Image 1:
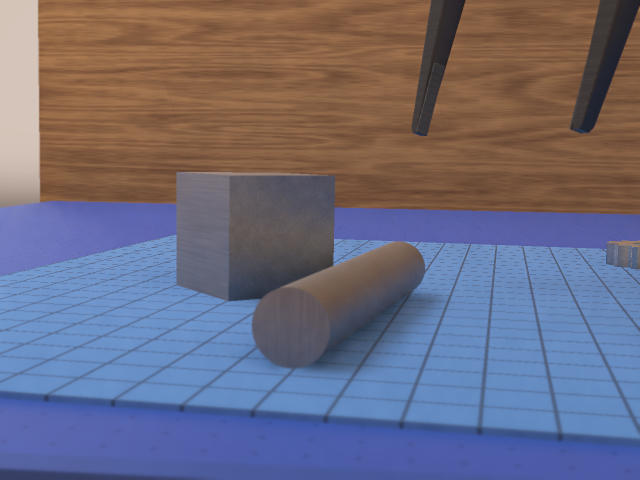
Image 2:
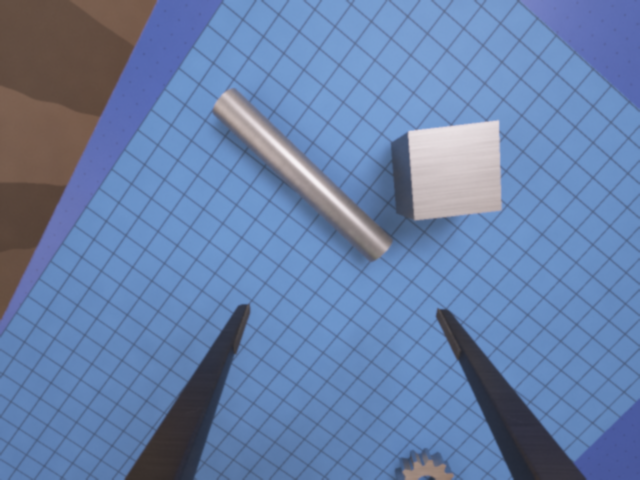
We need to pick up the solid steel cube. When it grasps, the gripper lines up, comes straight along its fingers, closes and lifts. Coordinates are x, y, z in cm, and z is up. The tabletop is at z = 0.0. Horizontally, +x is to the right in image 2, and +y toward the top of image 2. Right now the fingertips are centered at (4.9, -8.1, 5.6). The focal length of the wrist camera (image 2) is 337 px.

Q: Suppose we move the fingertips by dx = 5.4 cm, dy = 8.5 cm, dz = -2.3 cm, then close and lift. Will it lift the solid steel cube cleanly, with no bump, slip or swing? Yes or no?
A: No

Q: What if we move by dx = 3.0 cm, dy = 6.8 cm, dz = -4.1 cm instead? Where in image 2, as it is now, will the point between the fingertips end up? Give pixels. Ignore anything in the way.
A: (397, 161)

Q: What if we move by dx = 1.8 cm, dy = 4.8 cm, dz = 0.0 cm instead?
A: (387, 202)

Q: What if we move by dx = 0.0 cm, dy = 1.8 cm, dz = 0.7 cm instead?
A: (344, 274)
